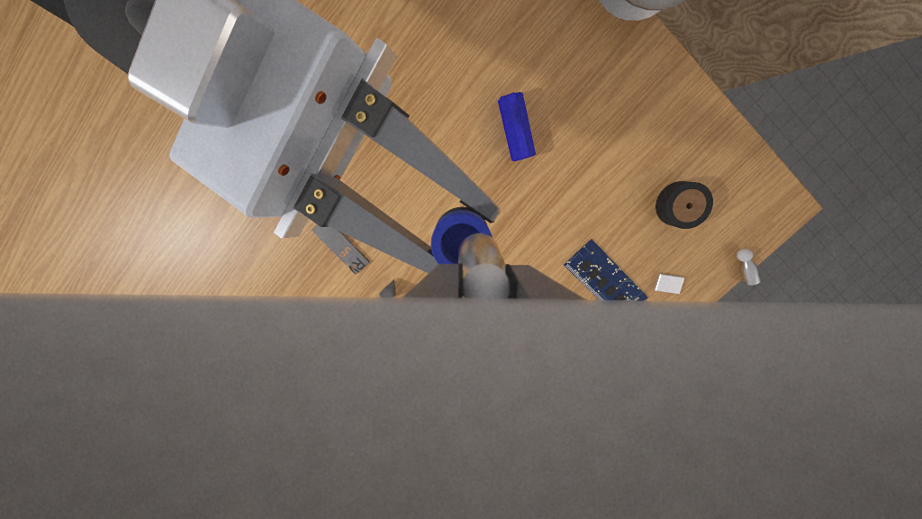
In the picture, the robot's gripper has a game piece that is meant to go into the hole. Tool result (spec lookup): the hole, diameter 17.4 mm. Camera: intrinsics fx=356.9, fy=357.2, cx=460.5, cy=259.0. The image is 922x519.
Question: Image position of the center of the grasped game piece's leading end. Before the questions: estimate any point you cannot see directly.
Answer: [478, 252]
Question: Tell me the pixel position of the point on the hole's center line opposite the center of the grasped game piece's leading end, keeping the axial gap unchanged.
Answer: [462, 253]
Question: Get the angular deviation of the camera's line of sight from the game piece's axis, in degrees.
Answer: 18
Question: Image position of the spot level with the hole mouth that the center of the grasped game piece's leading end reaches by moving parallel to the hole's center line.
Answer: [477, 244]
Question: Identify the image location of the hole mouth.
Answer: [461, 244]
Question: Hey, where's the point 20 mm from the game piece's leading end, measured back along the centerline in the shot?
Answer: [482, 271]
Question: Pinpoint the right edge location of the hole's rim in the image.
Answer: [483, 244]
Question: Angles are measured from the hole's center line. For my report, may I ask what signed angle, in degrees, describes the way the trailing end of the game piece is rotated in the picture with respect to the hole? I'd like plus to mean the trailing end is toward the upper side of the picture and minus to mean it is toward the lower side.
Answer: -4°
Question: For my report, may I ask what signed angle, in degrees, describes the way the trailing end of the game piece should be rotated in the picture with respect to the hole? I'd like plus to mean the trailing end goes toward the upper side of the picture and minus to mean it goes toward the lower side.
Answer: +4°
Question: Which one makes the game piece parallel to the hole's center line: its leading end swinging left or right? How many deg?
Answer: 1° right
